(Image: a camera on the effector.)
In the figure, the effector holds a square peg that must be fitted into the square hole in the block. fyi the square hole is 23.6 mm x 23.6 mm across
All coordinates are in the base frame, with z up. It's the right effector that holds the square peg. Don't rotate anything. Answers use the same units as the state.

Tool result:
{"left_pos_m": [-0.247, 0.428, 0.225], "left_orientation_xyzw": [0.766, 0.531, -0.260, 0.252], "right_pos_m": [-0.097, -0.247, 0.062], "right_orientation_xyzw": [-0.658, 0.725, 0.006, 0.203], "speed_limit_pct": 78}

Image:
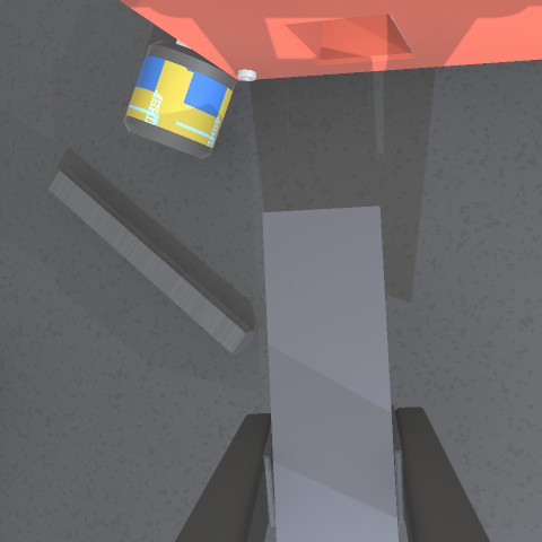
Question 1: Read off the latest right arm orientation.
[-0.658, 0.725, 0.006, 0.203]
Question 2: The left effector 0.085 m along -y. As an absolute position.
[-0.247, 0.343, 0.225]
